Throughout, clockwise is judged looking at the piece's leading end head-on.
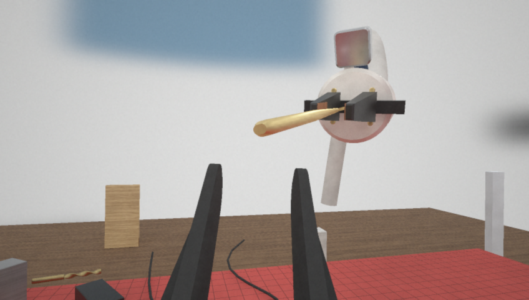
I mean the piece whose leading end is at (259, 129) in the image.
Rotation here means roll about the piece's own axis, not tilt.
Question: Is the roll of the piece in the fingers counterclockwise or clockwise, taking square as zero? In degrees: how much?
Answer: 16° counterclockwise
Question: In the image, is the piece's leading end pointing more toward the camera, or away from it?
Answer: Toward
